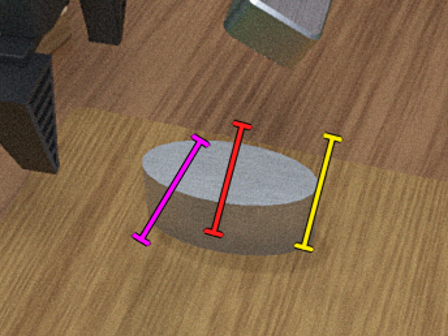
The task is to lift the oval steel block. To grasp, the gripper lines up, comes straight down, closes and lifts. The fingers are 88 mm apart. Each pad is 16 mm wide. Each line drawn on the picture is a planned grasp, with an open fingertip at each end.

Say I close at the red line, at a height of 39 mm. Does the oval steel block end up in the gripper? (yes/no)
yes
